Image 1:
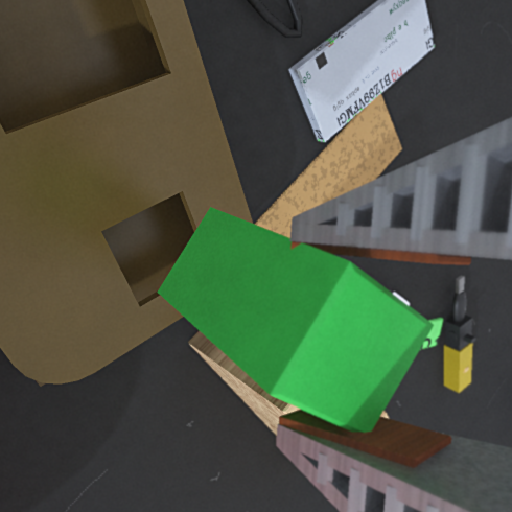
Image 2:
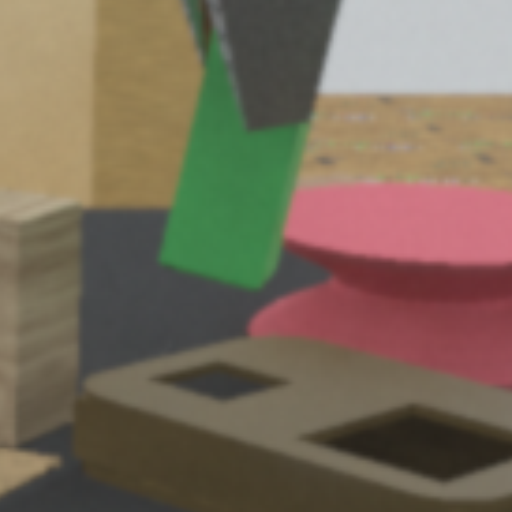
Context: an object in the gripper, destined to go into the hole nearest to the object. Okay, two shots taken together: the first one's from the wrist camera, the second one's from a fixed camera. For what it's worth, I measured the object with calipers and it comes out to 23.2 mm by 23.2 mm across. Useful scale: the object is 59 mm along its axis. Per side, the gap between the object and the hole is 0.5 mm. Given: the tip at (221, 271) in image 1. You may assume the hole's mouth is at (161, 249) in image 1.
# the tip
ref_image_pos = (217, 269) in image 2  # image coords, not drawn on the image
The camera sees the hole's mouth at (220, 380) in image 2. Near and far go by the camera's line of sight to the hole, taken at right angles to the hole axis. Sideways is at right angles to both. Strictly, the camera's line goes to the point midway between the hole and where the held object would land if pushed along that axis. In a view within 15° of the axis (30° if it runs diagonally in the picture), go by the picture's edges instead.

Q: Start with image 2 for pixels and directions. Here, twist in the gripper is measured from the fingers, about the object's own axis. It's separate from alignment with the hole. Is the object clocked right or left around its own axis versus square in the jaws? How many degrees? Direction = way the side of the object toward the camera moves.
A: 26.8° left

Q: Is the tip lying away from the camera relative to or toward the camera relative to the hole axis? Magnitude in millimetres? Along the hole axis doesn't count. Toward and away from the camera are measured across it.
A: 2.1 mm toward

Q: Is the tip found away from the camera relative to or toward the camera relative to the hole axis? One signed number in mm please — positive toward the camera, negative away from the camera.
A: +2.1

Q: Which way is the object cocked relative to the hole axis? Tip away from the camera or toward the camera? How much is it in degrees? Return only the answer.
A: 0.6° toward

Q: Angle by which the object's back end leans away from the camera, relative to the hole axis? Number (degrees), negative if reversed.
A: +0.6

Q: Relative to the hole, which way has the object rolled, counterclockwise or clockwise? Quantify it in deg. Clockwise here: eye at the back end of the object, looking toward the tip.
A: 33.1° counterclockwise

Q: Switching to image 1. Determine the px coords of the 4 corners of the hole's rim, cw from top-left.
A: (101, 231), (182, 190), (211, 264), (139, 307)

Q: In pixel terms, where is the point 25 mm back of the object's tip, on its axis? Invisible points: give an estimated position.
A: (267, 300)

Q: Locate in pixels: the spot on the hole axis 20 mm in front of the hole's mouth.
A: (199, 270)

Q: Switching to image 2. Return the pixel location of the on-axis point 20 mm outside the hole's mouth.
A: (224, 295)

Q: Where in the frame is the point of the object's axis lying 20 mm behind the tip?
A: (237, 184)

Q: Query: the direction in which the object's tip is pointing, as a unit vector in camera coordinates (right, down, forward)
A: [-0.24, 0.94, 0.23]

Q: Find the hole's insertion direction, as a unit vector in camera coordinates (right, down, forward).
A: [-0.05, 0.97, 0.25]

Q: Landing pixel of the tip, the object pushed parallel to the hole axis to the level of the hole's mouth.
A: (213, 383)

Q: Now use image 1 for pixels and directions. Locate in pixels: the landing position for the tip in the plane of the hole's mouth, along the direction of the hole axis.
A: (169, 244)

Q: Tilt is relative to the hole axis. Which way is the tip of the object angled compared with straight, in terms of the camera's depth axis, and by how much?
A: Away from the camera, 11.0°

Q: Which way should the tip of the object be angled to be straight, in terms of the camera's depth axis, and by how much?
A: Toward the camera, 11.0°

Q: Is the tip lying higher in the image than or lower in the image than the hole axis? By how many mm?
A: 2.3 mm higher

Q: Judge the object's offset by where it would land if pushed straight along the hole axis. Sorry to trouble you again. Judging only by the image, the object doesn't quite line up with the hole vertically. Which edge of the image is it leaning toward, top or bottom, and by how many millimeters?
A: Top, 2.3 mm
